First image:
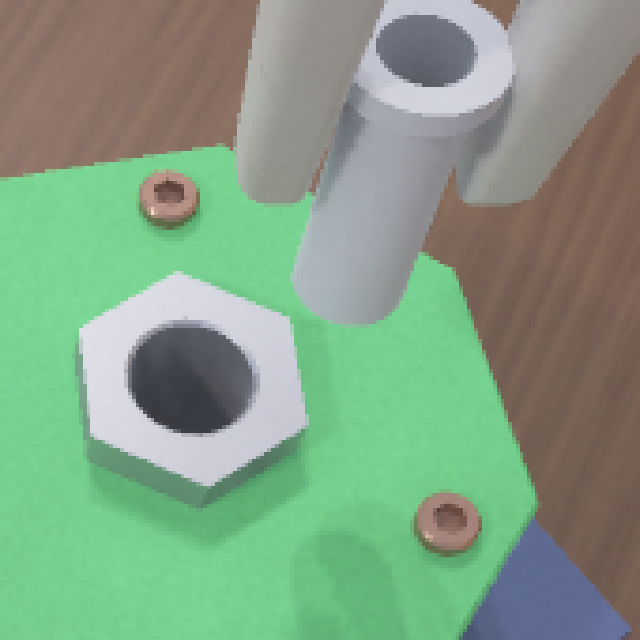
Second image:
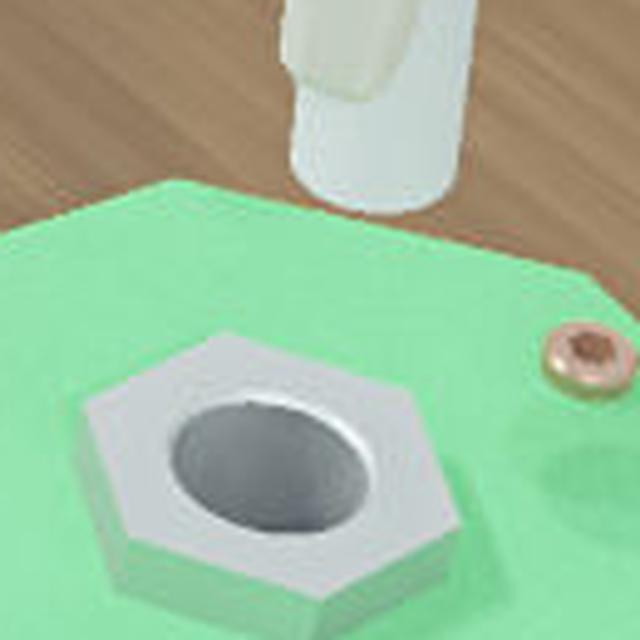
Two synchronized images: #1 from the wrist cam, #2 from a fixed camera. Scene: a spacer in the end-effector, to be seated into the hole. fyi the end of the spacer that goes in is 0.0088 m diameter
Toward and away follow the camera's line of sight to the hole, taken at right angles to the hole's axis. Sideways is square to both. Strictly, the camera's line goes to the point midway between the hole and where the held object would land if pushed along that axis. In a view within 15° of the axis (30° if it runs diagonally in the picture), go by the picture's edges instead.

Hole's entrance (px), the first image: (192, 376)
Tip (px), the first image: (348, 281)
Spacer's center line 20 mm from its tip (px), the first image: (413, 90)
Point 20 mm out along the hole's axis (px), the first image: (235, 237)
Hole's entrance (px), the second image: (272, 462)
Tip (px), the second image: (373, 162)
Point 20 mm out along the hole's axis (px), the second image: (342, 177)
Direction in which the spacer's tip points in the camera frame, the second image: [-0.11, 0.79, 0.61]
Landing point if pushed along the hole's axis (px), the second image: (325, 353)
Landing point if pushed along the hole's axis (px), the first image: (309, 373)
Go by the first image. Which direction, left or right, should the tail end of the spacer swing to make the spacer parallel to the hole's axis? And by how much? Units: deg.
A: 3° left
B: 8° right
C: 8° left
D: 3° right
D
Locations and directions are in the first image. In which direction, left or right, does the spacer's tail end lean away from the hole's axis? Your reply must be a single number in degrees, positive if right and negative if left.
-3
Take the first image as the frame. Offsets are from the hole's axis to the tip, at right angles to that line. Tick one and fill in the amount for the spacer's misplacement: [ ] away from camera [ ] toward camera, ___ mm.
Away from camera, 4.1 mm
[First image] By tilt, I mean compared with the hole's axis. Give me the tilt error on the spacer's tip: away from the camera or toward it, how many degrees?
Toward the camera, 5°
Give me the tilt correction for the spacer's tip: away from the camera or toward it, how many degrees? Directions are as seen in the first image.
Away from the camera, 5°
